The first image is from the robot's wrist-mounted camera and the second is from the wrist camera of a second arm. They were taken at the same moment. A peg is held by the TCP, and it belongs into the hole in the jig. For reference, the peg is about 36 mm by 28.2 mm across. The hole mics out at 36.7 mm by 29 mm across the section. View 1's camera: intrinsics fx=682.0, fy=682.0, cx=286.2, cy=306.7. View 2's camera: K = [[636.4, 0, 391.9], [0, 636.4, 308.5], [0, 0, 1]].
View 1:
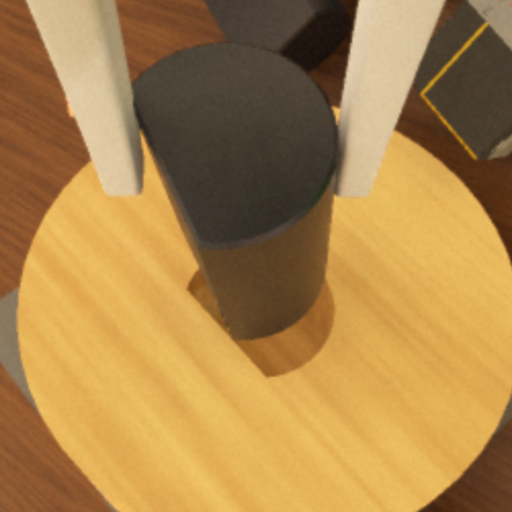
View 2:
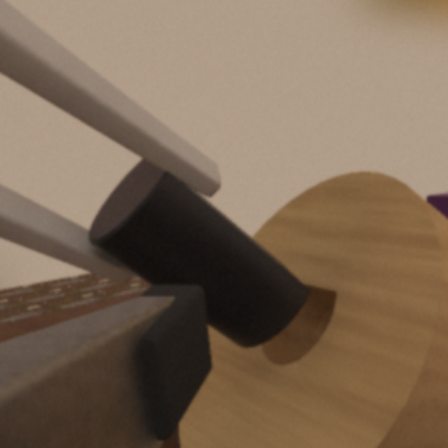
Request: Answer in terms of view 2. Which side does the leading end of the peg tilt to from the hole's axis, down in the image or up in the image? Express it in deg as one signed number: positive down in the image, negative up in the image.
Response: 9
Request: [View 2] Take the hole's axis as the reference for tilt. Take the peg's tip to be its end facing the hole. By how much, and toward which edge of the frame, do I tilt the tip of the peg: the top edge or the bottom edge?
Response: 9° toward the top edge
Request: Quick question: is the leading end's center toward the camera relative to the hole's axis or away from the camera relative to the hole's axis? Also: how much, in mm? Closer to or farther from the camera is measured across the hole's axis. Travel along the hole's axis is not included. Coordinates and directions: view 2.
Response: Toward, 5.2 mm
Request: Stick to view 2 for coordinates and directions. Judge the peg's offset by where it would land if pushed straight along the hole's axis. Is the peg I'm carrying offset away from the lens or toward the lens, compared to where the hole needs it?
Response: It's offset toward the lens.
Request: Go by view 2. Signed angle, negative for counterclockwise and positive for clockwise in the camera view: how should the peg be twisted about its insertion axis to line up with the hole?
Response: -16°
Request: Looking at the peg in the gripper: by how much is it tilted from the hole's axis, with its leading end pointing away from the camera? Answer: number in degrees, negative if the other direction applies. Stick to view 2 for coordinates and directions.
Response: -5
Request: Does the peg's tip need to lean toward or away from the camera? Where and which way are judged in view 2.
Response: It needs to lean away from the camera.
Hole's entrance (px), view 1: (259, 306)
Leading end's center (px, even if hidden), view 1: (247, 263)
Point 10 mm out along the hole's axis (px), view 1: (260, 287)
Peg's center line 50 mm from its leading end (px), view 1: (223, 150)
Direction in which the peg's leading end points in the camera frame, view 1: [0.02, 0.30, 0.95]
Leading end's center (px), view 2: (274, 300)
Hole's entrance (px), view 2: (297, 313)
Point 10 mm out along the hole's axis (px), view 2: (274, 301)
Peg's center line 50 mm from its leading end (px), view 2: (143, 197)
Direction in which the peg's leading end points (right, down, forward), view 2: [0.60, 0.55, 0.58]
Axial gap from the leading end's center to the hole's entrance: 13.4 mm
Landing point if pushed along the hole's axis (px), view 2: (305, 317)
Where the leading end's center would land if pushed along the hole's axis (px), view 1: (246, 291)
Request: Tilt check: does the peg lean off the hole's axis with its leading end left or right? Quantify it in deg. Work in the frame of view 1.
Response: Right, 5°
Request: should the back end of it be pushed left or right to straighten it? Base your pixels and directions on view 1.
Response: right
